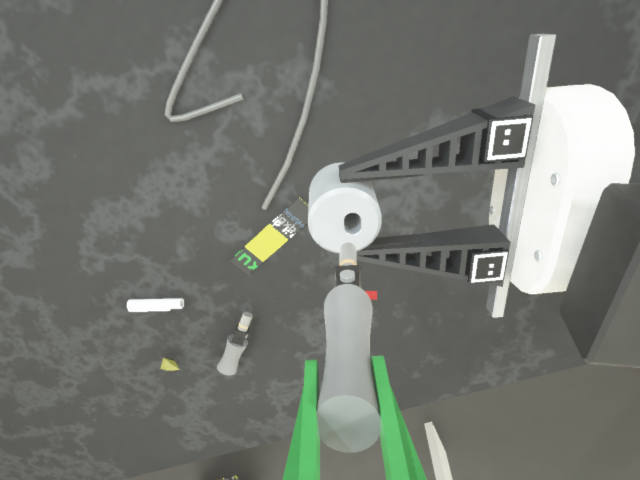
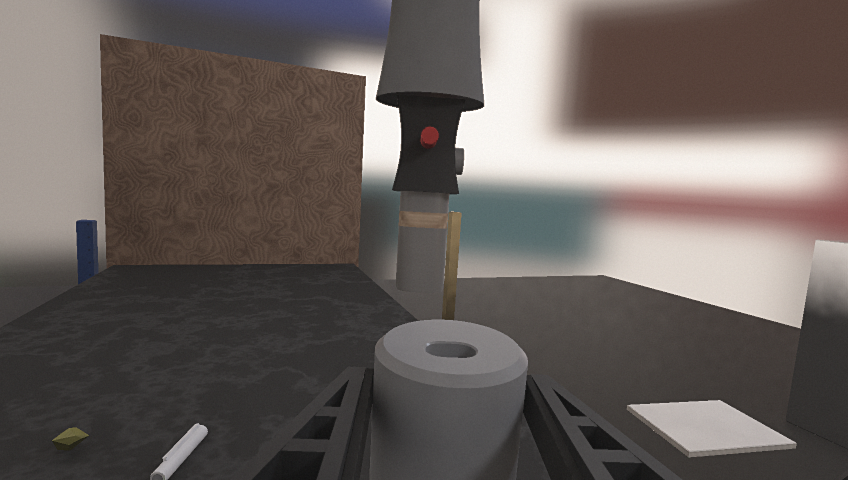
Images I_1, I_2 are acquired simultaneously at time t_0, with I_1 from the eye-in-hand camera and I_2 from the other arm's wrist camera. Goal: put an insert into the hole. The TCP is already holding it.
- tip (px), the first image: (348,252)
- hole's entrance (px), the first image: (352,224)
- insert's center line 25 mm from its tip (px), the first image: (348,289)
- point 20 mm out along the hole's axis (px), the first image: (356,248)
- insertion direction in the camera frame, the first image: [-0.01, -0.49, 0.87]
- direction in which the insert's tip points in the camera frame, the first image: [0.06, -0.49, 0.87]
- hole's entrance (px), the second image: (450,349)
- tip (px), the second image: (419,289)
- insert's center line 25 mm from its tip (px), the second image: (426,163)
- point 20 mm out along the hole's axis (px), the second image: (458,250)
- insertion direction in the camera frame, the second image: [-0.06, 0.99, 0.16]
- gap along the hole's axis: 11.2 mm
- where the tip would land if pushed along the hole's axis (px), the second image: (416,341)
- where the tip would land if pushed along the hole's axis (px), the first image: (346,238)
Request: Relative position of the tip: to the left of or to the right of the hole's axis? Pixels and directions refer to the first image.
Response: left
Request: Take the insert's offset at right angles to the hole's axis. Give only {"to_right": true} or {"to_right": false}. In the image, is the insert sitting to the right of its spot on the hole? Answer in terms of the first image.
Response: {"to_right": false}
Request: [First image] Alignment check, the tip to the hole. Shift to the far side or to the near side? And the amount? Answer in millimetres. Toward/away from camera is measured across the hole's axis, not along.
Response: 6.6 mm to the near side
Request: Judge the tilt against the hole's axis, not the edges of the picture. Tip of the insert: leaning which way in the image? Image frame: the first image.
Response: Right
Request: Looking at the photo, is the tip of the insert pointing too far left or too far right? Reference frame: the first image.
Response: It's pointing too far right.
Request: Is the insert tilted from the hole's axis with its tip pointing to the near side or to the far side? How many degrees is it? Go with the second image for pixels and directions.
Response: 4 degrees to the near side
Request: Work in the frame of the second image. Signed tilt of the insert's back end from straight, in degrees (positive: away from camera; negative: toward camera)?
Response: +4°
